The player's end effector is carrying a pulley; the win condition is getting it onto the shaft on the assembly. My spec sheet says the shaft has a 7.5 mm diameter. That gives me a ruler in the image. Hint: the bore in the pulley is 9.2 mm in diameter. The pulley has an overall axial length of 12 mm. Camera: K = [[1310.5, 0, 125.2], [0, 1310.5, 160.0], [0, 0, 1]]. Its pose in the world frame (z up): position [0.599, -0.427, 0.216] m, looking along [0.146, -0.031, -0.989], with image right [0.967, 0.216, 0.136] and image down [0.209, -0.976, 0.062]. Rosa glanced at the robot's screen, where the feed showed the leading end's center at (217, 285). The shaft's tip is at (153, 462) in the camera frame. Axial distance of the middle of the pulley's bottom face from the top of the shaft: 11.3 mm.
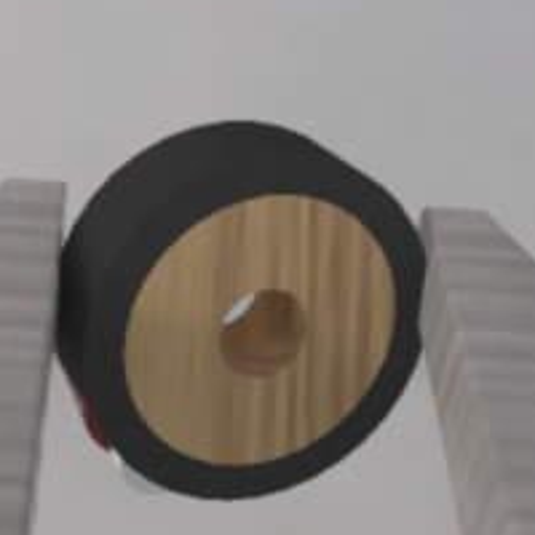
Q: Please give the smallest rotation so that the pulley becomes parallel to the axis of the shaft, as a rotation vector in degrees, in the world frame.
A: [-12, -14, 0]
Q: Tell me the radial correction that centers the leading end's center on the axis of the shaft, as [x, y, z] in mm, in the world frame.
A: [0.0, -22.2, 0.0]
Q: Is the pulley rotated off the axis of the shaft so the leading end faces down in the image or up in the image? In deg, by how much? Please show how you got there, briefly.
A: Leading end at (217, 285)
10 mm back along its center line: (256, 325)
If it were straight, that would be at (238, 302)
The difference has a component of 25.2 px down in the image
At about 10.31 px/mm, that's 25.2 / 10.31 = 2.4 mm
Its back end leans asin(2.4 / 10) = 14° that way, so its leading end points up in the image
=> Up, 14°
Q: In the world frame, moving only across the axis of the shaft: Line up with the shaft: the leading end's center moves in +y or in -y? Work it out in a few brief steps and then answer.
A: Move right ≈ -4.8 mm, along [0.98, 0.22, 0.00]
Move down in the image ≈ 21.7 mm, along [0.22, -0.98, 0.00]
y: -4.8 × 0.22 + 21.7 × -0.98 = -22.3 mm
=> -y
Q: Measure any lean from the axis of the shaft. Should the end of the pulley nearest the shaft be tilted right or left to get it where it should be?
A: right
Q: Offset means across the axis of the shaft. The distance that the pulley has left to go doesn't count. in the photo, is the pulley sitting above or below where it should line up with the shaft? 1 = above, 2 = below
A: 1
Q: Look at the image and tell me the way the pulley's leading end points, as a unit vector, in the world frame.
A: [-0.23, 0.20, -0.95]
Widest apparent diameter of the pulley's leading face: 347 px
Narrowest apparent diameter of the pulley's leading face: 294 px
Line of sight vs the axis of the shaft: 19°
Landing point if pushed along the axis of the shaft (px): (196, 269)
